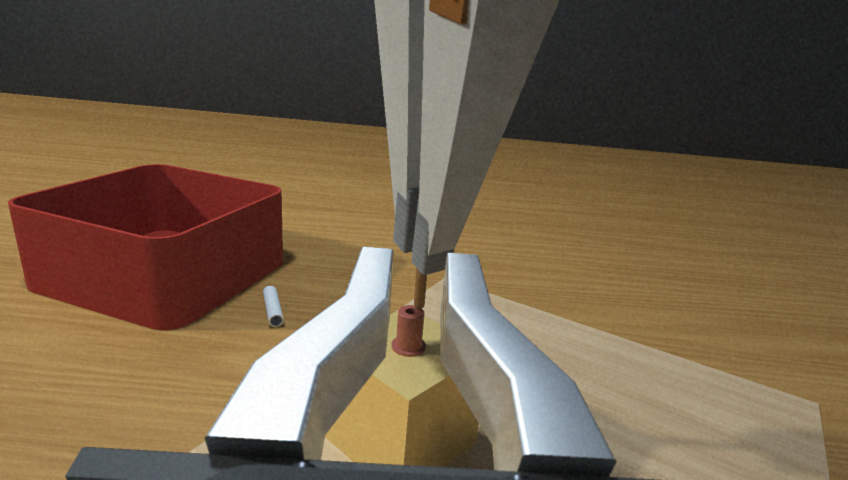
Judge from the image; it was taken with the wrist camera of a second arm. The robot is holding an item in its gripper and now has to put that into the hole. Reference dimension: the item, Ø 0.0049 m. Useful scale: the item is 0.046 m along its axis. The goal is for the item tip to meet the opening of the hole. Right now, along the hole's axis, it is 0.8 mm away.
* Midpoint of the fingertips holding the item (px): (421, 253)
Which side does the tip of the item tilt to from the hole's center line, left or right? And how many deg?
0.6° right
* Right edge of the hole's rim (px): (417, 311)
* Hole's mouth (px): (411, 311)
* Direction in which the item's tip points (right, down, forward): [-0.06, 0.83, 0.55]
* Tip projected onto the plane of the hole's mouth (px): (418, 309)
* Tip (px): (419, 308)
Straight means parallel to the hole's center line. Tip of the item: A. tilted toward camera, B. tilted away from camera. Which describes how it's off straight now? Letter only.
B
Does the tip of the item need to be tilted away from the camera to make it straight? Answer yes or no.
no
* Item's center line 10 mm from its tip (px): (420, 290)
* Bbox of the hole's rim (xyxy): [405, 308, 417, 314]
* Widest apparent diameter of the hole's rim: 12 px
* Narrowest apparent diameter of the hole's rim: 6 px
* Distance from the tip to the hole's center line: 3.8 mm
